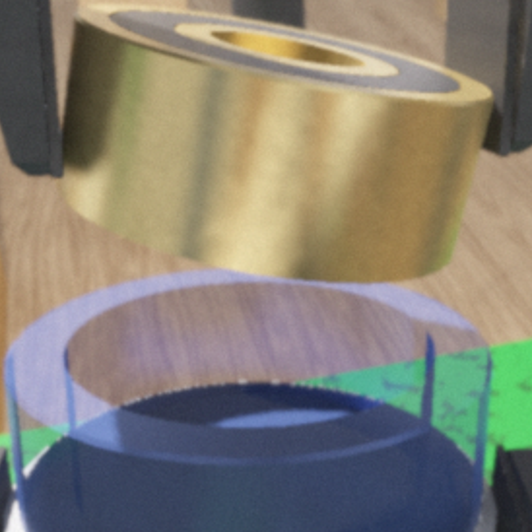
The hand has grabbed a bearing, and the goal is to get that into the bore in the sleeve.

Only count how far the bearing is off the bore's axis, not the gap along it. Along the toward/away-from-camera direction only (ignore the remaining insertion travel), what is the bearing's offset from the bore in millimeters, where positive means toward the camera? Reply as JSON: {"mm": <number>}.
{"mm": 3.5}
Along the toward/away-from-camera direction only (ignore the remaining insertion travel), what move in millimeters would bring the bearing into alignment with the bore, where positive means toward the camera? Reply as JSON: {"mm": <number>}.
{"mm": -3.5}
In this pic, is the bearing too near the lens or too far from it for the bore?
Too near
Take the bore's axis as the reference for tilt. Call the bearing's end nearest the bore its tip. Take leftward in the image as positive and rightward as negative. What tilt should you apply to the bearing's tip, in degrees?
-11°
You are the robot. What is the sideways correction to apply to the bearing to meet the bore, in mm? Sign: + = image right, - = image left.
-0.8 mm
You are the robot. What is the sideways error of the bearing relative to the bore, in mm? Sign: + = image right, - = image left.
+0.8 mm
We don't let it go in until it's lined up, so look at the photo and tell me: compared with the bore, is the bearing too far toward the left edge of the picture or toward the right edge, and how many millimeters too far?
Toward the right edge, 0.8 mm
